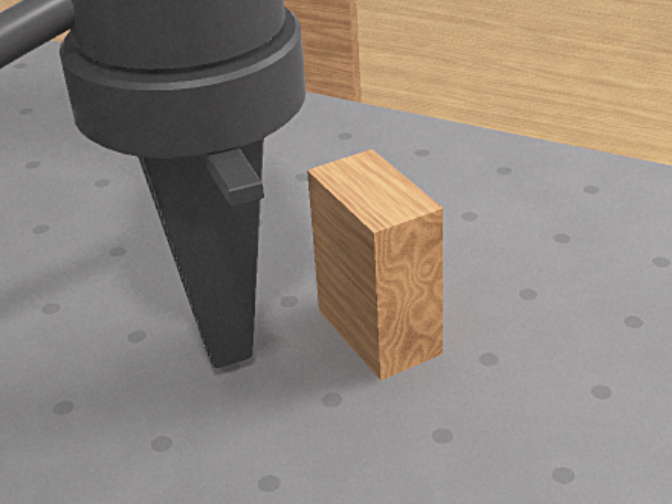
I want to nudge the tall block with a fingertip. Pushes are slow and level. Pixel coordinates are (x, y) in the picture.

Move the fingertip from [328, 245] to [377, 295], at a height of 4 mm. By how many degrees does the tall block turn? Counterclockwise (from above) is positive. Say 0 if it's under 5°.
-7
